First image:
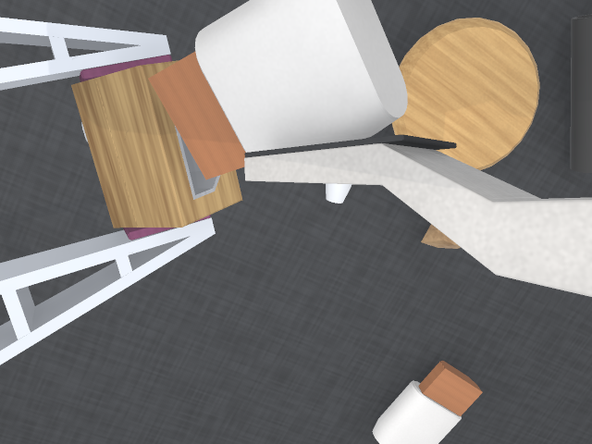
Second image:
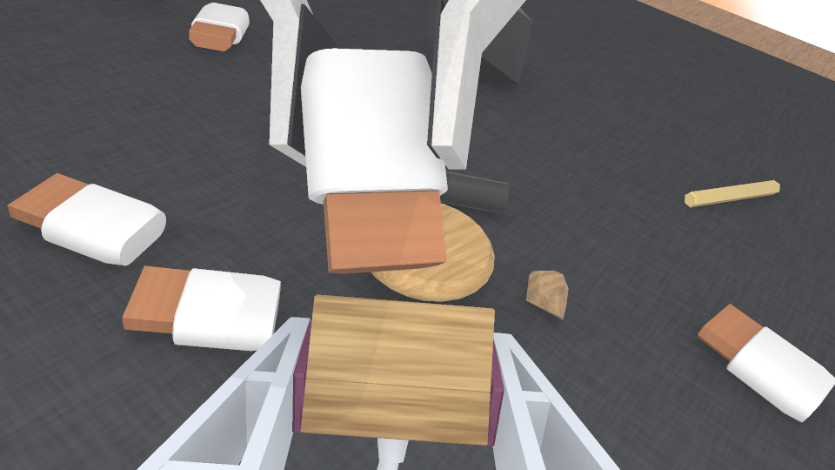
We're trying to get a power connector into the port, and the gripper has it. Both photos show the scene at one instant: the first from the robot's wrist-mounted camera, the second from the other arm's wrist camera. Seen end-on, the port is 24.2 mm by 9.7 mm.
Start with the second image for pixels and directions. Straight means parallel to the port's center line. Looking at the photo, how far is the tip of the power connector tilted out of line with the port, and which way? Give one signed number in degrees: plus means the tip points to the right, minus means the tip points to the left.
10.0°

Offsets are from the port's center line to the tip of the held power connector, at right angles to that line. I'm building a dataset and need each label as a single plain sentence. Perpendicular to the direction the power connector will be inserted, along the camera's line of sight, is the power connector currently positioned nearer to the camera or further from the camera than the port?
It is positioned nearer to the camera.

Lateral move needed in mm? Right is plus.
4 mm

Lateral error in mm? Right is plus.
-4 mm
